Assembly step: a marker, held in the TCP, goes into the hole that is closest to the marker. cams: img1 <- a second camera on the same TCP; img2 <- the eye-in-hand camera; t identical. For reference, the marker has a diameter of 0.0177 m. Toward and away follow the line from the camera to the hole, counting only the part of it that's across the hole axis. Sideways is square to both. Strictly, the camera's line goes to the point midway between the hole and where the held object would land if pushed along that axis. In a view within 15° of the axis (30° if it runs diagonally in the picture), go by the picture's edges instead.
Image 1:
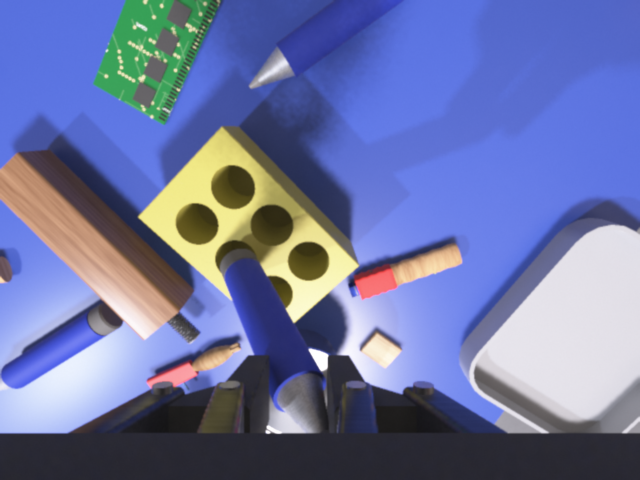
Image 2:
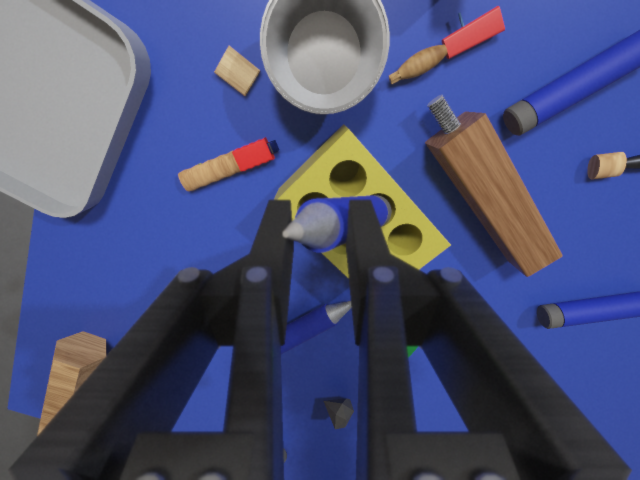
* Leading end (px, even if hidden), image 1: (238, 264)
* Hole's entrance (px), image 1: (235, 260)
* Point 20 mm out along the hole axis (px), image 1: (227, 275)
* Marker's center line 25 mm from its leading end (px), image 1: (253, 295)
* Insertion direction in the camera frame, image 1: [0.00, -0.29, 0.96]
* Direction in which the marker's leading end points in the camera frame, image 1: [-0.40, -0.48, 0.79]
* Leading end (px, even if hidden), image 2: (375, 211)
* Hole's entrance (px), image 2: (377, 210)
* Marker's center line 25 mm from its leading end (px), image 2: (362, 214)
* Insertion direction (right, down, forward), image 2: [0.00, -0.39, 0.92]
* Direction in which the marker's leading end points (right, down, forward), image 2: [0.40, -0.14, 0.91]
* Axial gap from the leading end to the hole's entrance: 4 mm
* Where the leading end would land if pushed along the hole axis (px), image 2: (374, 209)
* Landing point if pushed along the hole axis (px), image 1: (240, 261)
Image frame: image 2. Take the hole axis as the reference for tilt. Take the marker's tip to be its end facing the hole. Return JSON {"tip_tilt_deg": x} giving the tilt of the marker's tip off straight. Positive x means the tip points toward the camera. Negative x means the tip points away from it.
{"tip_tilt_deg": -24}
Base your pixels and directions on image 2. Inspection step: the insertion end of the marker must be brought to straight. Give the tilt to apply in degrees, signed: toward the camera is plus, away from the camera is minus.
24°
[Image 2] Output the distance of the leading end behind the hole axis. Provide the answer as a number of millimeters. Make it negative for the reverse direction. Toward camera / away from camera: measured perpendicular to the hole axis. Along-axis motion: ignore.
-2
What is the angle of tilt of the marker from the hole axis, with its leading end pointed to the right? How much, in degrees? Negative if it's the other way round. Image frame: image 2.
14
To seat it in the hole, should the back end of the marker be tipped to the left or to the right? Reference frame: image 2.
right
